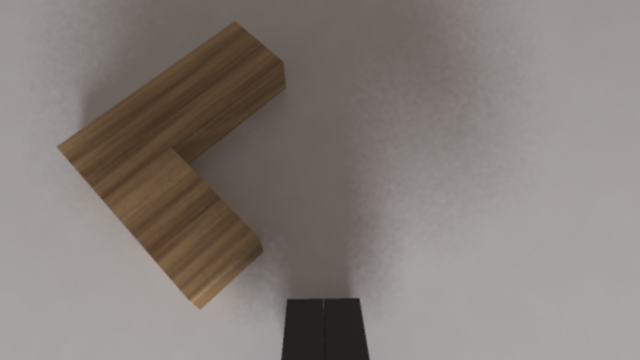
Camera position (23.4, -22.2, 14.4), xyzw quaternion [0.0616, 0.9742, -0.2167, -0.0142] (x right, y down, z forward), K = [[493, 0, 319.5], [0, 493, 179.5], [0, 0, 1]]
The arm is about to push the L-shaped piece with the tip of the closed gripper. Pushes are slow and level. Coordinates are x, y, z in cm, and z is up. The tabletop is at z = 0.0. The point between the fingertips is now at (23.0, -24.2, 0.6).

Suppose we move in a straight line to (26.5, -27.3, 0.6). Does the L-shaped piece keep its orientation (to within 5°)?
No

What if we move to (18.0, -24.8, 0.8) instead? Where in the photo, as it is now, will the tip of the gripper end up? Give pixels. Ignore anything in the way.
(498, 280)
